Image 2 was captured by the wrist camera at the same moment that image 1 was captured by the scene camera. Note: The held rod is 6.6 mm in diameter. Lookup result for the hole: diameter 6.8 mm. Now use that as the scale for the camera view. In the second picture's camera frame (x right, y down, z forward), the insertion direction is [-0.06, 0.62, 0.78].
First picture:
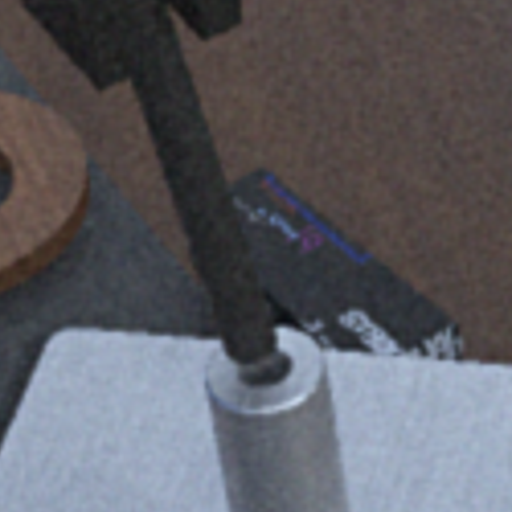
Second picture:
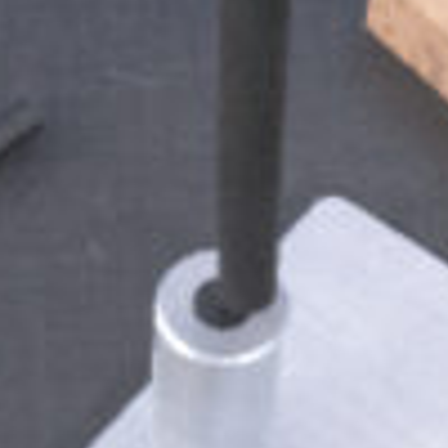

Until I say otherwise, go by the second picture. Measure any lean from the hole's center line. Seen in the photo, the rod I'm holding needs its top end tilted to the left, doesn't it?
No
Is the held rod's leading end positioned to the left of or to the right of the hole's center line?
right
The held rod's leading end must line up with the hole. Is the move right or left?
left
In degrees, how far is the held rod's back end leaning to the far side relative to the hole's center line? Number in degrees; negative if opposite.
6
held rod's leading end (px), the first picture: [251, 343]
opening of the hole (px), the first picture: [264, 367]
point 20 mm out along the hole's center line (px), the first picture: [242, 242]
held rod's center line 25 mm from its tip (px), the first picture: [203, 201]
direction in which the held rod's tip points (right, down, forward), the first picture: [0.14, 0.73, 0.67]
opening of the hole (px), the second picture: [222, 303]
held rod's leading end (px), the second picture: [247, 290]
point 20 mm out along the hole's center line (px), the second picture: [233, 195]
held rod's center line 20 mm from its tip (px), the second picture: [250, 162]
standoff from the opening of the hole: 0.0020 m
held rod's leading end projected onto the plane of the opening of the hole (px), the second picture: [245, 300]
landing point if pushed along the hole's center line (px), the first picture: [253, 356]
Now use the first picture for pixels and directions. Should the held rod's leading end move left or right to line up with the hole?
right
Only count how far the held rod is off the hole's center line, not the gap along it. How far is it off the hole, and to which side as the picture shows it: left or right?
1.0 mm to the left
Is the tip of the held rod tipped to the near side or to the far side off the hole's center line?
far side
